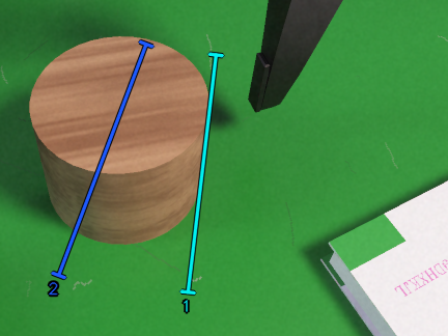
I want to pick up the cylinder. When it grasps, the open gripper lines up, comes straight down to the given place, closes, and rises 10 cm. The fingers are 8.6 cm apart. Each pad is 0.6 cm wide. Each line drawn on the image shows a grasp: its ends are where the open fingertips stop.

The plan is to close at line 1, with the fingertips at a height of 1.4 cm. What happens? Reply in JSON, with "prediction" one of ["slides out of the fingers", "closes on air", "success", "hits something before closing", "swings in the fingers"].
{"prediction": "slides out of the fingers"}
